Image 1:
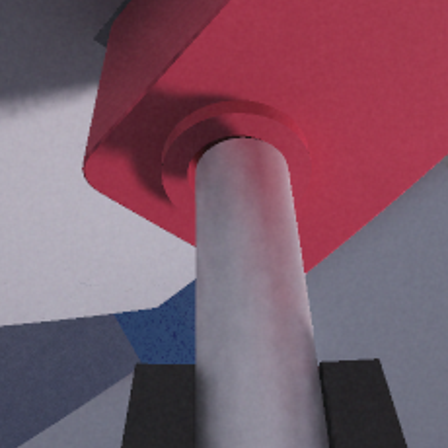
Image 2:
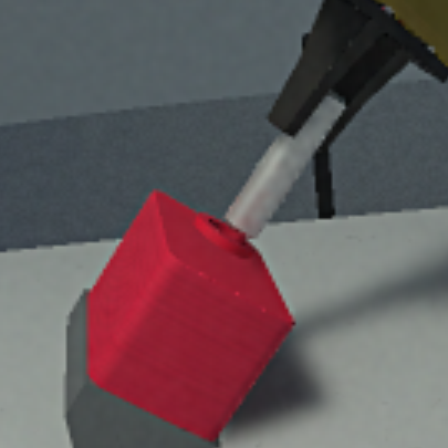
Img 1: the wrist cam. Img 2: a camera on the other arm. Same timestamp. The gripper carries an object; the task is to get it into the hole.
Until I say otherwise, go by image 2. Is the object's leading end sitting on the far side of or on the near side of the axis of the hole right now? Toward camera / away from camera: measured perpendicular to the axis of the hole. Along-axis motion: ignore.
near side
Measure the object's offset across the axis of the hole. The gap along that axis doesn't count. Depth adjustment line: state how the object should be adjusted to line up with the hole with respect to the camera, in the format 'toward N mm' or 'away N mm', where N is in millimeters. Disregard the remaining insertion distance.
away 2.5 mm
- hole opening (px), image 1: (236, 174)
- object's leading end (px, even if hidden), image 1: (241, 168)
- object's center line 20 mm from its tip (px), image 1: (249, 267)
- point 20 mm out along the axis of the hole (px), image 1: (242, 269)
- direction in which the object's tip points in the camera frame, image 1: [0.00, -0.51, 0.86]
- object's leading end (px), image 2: (238, 230)
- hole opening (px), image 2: (227, 232)
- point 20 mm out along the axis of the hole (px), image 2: (259, 183)
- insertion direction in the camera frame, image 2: [-0.57, 0.81, 0.12]
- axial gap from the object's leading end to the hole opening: 3.1 mm
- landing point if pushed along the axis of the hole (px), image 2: (233, 237)
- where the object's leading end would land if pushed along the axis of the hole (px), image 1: (240, 155)
